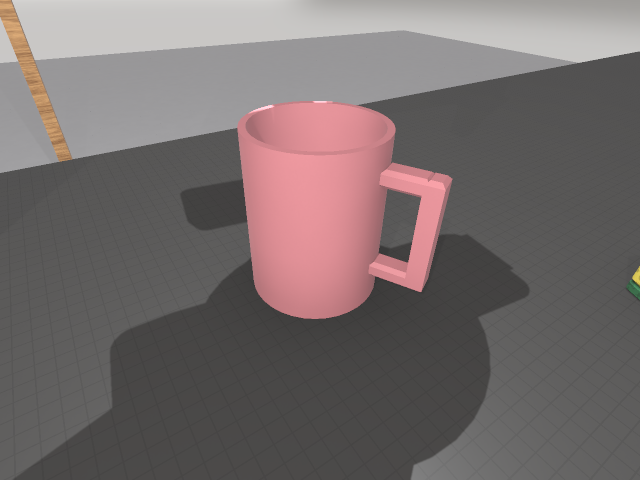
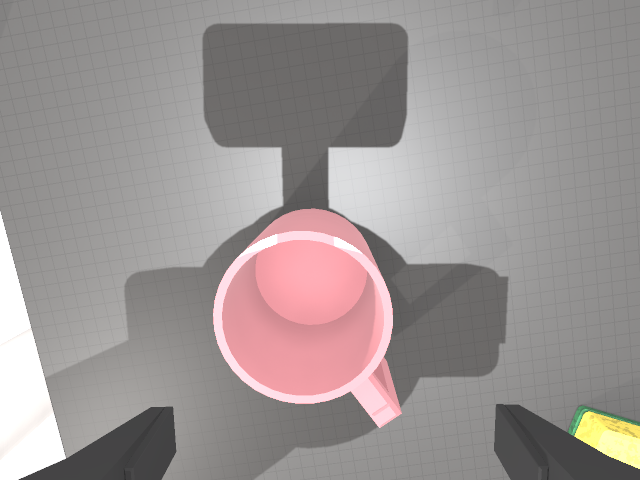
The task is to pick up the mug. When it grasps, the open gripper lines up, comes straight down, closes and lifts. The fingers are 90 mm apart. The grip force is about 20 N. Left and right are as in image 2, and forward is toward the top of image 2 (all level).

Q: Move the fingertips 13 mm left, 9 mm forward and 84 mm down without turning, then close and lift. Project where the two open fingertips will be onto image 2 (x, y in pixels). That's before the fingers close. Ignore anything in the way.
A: [203, 308] and [402, 306]

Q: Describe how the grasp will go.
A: It's held firmly, and lifts cleanly.
